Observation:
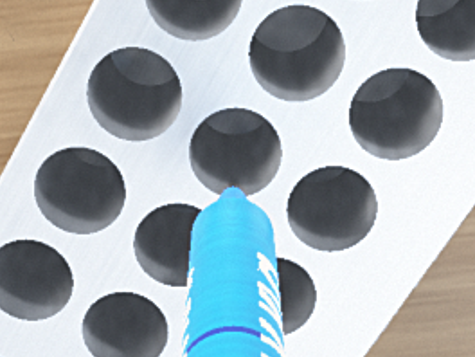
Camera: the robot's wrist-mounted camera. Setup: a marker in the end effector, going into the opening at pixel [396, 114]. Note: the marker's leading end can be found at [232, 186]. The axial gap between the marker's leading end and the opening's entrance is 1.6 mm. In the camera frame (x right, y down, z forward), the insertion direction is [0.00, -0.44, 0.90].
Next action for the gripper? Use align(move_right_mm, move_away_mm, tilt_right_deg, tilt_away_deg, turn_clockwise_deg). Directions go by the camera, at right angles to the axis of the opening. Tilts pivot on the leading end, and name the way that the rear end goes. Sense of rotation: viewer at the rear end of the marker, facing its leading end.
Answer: align(33.2, -6.1, 0, 0, 0)
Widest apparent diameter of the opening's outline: 97 px
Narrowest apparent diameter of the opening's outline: 90 px
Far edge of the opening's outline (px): [404, 159]
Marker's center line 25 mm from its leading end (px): [232, 233]
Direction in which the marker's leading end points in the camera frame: [0.00, -0.44, 0.90]
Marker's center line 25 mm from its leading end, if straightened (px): [232, 233]
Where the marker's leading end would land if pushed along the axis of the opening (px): [232, 183]
